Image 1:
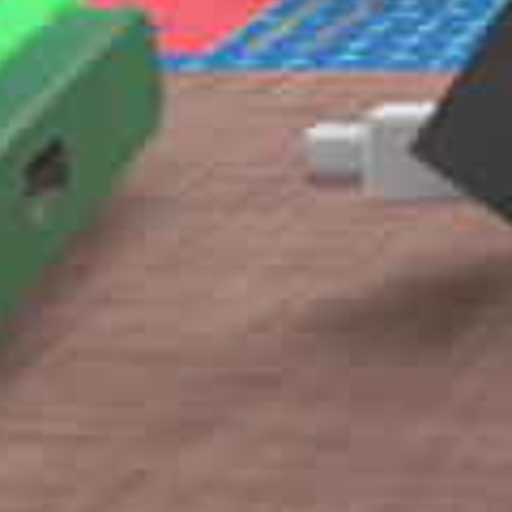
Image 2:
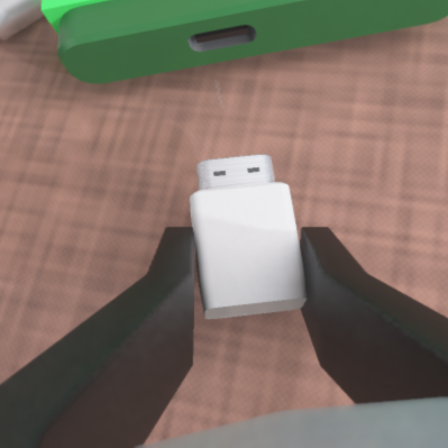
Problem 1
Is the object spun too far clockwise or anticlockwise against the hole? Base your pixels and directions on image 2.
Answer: clockwise

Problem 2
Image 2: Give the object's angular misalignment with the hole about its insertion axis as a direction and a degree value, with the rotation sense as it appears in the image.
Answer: clockwise 14 deg

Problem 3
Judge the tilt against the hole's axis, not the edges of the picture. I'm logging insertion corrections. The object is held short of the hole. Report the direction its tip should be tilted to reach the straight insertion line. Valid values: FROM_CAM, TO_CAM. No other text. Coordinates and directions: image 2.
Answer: FROM_CAM

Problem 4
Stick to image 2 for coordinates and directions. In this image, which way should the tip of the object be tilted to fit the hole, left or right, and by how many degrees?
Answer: Right, 3 degrees
